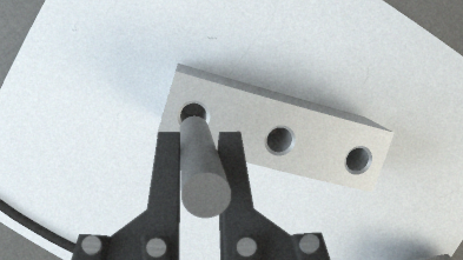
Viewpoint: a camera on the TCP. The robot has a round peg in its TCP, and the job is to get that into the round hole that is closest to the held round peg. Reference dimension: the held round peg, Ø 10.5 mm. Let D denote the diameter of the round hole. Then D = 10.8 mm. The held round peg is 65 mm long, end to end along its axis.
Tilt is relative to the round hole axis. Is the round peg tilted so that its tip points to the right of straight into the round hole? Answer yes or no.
no

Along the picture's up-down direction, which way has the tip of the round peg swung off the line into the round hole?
Downward

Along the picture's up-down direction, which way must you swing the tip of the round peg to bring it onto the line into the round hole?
Upward

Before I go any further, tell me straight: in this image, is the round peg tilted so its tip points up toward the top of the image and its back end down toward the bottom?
No
